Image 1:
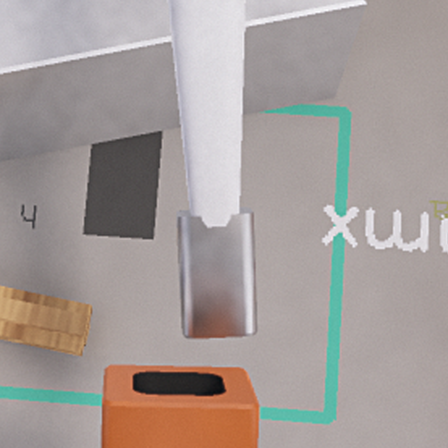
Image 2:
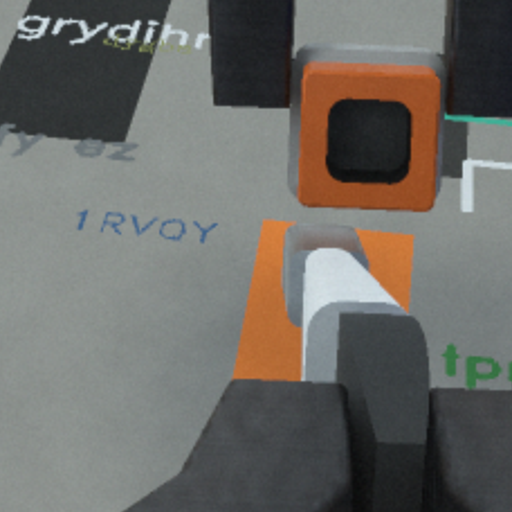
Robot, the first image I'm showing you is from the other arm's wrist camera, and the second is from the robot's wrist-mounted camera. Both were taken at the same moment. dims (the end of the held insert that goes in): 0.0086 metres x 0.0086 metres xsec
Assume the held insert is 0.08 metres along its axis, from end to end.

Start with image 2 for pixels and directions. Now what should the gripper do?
Tilt the held insert's back end 4° to the left and 2° toward the top of the picture, pivoting on its tip. Move the held insert 5.7 mm to the right and 13.4 mm toward the top of the picture. Then slide it straight in.
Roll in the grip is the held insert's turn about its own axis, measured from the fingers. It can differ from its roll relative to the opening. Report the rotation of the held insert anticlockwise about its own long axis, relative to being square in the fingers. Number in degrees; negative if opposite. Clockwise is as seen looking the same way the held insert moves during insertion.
-1
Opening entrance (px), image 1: [178, 383]
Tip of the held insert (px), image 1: [218, 331]
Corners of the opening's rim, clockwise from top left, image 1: [132, 370], [221, 372], [227, 396], [132, 394]
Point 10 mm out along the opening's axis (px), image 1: [181, 291]
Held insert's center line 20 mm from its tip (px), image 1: [211, 158]
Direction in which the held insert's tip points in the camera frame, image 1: [0.06, 0.98, 0.19]
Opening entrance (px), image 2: [368, 141]
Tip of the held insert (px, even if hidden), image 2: [319, 260]
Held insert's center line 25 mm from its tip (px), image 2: [336, 316]
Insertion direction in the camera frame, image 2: [0.02, -0.13, 0.99]
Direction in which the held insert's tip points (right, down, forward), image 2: [-0.05, -0.16, 0.99]
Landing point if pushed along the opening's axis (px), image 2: [319, 255]
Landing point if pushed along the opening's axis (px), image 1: [217, 354]
